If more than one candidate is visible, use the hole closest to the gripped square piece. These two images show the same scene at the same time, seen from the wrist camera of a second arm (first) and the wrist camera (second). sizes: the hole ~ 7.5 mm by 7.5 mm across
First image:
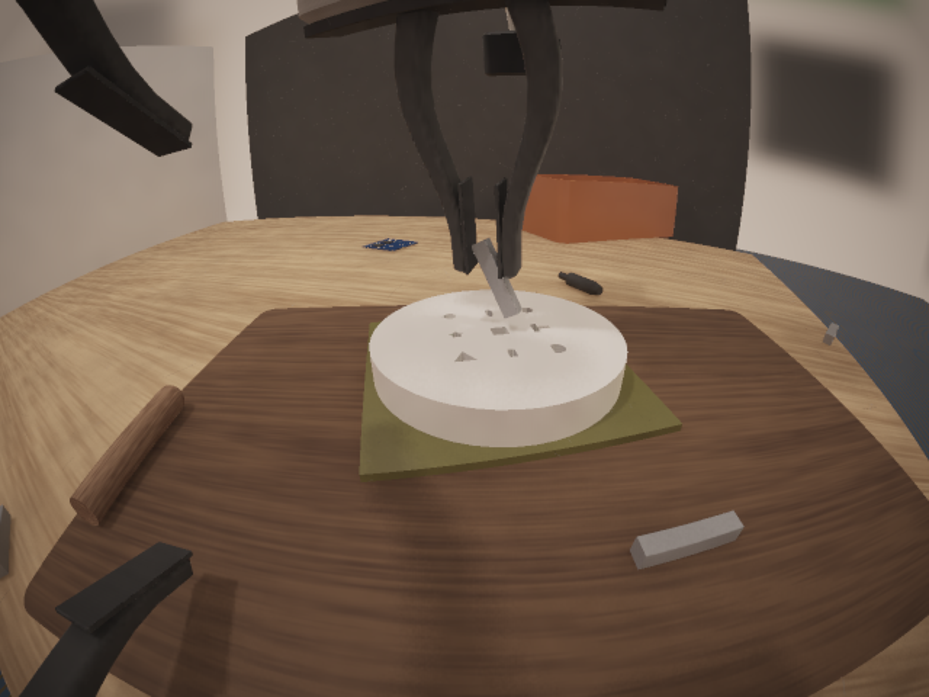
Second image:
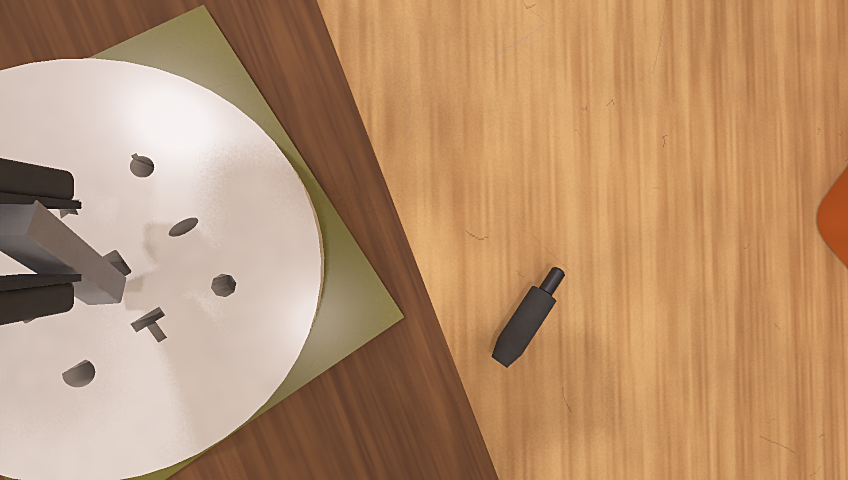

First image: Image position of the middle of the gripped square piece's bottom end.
[513, 313]

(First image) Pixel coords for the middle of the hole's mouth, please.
[499, 330]

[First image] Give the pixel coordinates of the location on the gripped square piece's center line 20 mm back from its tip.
[494, 272]

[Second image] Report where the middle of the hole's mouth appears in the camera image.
[111, 268]

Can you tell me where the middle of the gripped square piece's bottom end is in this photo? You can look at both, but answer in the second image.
[107, 290]

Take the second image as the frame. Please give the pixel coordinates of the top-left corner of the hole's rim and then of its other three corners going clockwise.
[89, 264], [116, 249], [132, 272], [105, 287]

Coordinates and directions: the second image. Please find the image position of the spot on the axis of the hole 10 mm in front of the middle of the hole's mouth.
[86, 270]

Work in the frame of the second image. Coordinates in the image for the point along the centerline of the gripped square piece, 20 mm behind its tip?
[59, 255]

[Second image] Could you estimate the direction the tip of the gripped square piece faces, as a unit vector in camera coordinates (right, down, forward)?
[-0.21, 0.48, 0.85]

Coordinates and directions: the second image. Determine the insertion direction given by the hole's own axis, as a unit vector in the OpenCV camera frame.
[-0.19, 0.01, 0.98]

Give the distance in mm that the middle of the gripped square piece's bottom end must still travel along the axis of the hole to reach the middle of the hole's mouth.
7.8 mm

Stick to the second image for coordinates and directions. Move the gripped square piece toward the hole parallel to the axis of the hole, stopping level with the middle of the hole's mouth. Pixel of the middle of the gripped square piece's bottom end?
[124, 287]

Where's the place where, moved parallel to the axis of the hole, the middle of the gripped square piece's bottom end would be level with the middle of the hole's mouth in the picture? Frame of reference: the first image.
[512, 329]

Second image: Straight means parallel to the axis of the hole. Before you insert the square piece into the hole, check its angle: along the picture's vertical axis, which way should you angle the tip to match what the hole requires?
Up

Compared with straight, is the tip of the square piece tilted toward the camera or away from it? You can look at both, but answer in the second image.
The tip is tilted 7° away from the camera.

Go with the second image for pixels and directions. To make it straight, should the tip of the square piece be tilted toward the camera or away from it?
The tip should be tilted 7° toward the camera.

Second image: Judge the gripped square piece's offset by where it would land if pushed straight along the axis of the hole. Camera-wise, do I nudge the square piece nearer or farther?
farther

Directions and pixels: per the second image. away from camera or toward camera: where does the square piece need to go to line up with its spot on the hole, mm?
away from camera, 2.6 mm

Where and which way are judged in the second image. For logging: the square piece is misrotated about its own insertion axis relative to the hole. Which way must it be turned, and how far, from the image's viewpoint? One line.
counterclockwise 30 degrees

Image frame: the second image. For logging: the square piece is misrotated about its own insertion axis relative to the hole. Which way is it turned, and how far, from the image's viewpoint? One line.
clockwise 30 degrees

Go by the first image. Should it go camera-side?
Yes.

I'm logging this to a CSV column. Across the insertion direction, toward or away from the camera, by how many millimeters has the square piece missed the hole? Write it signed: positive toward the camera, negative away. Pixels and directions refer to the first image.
-1.7

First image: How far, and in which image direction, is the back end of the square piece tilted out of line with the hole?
26° to the left

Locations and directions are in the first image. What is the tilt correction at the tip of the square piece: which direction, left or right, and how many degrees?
Left, 26°

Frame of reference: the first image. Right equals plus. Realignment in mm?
-6.0 mm

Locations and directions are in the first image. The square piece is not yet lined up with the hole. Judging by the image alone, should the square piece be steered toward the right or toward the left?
Toward the left
